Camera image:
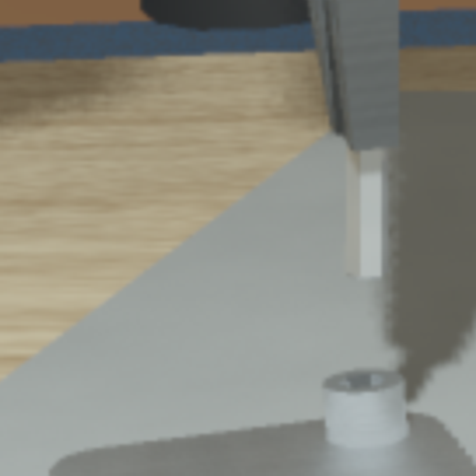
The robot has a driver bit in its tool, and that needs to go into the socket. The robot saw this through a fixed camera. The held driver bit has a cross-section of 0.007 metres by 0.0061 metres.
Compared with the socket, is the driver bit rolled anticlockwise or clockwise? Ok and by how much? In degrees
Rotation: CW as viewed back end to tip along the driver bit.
Hard to tell from this view: somewhere between 8° clockwise and 30° anticlockwise. I'd look again from closer, or from another side.
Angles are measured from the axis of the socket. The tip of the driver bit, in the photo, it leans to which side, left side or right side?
left
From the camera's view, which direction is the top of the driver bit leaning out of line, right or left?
Right
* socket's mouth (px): (362, 380)
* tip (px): (366, 275)
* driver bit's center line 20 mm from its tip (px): (367, 156)
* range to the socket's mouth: 69.4 cm
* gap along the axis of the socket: 17 mm
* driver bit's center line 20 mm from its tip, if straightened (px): (356, 158)
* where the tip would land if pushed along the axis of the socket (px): (374, 372)
